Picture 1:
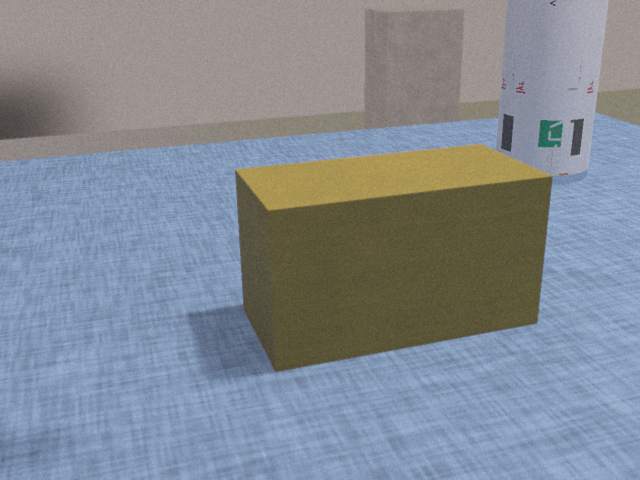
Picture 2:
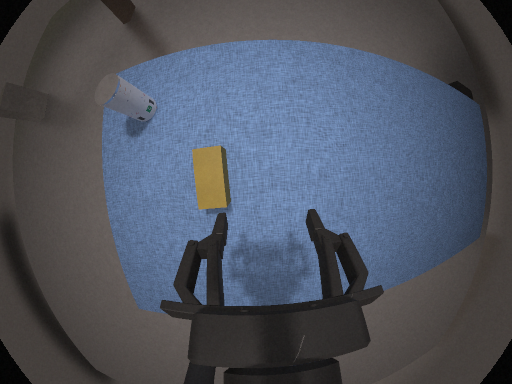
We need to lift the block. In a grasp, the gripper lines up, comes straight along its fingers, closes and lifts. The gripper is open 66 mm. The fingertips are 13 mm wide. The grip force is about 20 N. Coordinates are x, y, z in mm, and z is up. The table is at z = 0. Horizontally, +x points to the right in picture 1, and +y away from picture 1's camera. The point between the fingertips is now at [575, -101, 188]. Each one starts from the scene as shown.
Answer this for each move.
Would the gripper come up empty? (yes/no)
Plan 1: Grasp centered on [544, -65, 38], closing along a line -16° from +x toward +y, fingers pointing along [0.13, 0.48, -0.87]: yes
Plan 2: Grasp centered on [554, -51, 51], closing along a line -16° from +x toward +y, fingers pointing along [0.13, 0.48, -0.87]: yes
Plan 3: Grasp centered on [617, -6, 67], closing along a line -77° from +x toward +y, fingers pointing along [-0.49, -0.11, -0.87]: yes
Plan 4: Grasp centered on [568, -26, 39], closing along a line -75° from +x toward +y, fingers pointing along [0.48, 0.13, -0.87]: no
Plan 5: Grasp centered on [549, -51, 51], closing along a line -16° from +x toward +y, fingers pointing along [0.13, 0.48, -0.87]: yes
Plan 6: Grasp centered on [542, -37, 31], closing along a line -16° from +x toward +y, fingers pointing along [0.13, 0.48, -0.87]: yes
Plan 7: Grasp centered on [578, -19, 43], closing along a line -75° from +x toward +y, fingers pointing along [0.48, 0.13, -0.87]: no
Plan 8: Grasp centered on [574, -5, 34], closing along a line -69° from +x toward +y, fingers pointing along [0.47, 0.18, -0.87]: yes
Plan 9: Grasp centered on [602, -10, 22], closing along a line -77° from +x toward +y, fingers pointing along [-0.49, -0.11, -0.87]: no
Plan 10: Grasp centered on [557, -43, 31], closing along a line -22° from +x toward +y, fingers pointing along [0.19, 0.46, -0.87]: yes
